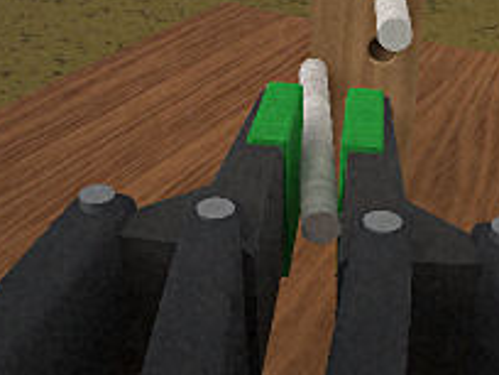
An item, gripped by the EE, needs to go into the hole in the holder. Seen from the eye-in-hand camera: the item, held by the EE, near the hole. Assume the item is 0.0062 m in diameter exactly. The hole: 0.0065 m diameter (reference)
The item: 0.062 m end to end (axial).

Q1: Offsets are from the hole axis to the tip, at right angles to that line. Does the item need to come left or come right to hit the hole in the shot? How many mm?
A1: Right, 15.7 mm
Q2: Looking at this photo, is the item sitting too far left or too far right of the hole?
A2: It's sitting too far left.
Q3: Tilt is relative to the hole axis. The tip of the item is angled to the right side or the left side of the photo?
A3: It is angled to the left side.
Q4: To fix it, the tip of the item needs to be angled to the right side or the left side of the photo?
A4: It needs to be angled to the right side.
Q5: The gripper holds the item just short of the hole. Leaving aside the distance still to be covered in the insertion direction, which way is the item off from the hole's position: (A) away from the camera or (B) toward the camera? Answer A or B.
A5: A
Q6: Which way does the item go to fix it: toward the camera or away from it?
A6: Toward the camera, 5.0 mm.
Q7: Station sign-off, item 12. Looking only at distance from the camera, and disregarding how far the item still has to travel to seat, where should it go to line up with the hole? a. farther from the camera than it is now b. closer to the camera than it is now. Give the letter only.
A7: b
